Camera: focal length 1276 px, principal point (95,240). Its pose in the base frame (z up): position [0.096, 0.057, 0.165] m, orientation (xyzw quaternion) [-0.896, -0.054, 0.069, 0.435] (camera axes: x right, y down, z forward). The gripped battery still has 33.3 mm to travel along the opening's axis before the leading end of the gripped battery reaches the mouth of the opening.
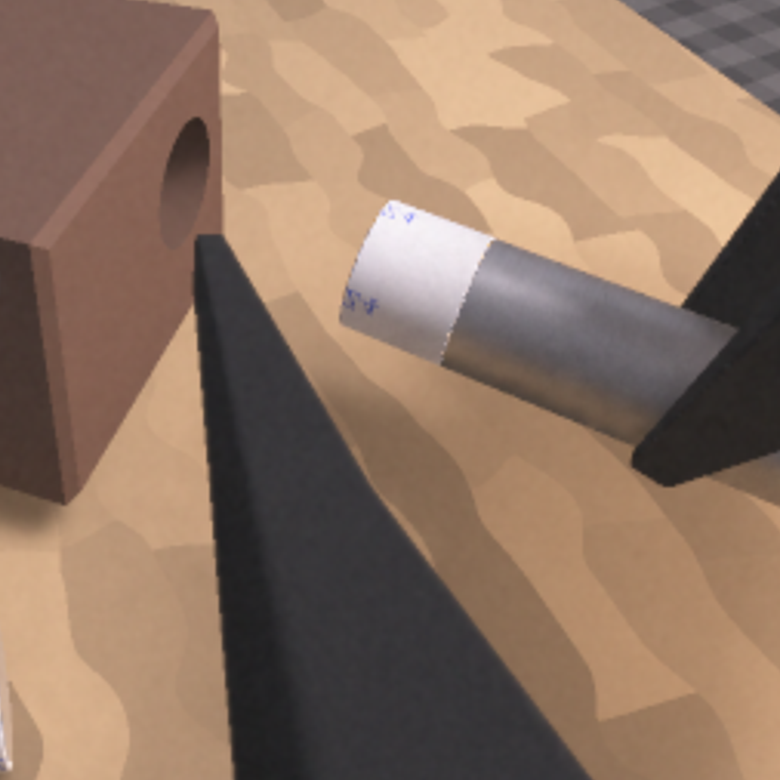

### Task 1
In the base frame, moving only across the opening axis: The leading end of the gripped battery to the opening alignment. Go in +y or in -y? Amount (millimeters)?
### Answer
+y, 8.0 mm
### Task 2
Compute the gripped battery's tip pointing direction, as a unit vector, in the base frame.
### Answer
[-0.92, 0.35, 0.14]
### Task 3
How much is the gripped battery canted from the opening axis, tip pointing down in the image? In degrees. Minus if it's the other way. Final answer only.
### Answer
-10
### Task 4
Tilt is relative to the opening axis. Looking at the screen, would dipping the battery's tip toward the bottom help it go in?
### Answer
Yes
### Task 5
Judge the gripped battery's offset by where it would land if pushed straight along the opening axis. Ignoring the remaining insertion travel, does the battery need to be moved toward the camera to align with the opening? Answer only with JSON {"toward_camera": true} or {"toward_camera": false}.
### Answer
{"toward_camera": false}
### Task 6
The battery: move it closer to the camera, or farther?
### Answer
Farther
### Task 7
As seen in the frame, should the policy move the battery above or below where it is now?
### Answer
Above
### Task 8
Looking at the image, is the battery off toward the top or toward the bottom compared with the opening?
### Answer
It's off toward the bottom of the image.
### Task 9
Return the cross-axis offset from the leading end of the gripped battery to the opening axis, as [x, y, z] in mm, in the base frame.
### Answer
[2.3, 8.0, 1.7]
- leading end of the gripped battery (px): (365,262)
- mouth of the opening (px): (185,183)
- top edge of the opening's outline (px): (199,117)
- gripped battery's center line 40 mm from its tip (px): (624,364)
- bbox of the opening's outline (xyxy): [159, 117, 209, 249]
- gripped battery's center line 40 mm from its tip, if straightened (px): (639,320)
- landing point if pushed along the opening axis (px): (167,219)
